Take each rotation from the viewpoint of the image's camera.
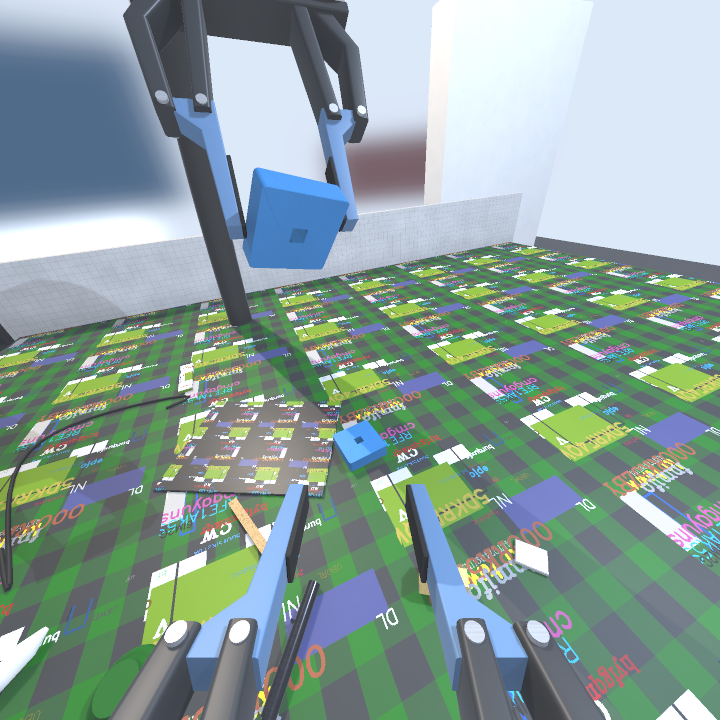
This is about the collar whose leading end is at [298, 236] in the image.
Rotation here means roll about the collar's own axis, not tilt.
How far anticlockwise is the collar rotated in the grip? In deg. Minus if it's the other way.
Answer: -15.6

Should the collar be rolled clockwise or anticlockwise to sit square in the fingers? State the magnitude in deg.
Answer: 15.6° anticlockwise
